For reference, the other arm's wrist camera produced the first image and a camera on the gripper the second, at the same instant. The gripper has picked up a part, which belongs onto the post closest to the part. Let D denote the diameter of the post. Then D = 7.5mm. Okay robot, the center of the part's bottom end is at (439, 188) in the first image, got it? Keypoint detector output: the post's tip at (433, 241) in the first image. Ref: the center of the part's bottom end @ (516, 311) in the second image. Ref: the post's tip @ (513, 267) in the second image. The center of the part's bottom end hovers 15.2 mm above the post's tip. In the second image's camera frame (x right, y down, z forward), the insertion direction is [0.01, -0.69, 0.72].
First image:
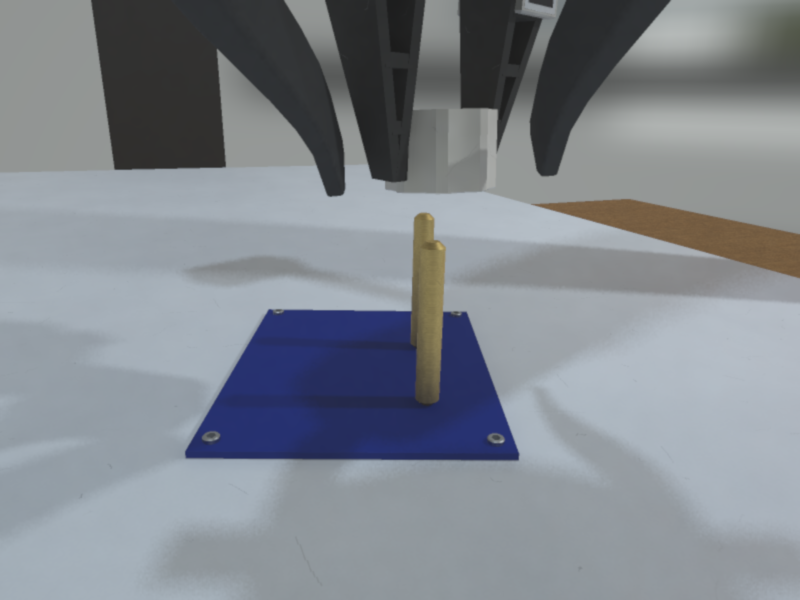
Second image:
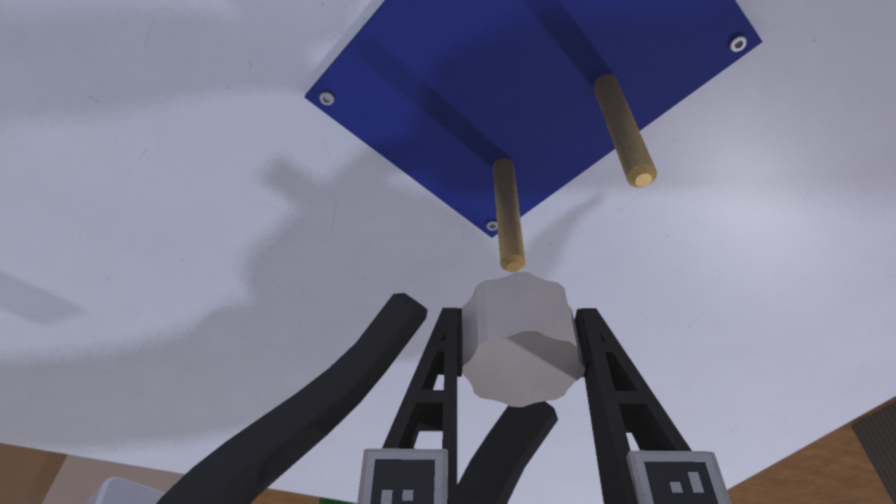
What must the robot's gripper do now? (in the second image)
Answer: Swing the part's tail end 3.3 degrees farther from the camera, pivoting on its leading end. Shift the part 1.8 mm closer to the camera. Then push it straight on.
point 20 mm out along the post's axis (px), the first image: (435, 170)
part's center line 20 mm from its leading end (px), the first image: (439, 112)
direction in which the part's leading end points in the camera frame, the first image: [0.02, 0.96, 0.28]
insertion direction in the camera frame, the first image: [-0.02, 0.95, 0.32]
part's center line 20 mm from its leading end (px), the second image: (523, 370)
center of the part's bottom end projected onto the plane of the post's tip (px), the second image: (512, 271)
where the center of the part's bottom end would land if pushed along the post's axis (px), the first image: (437, 242)
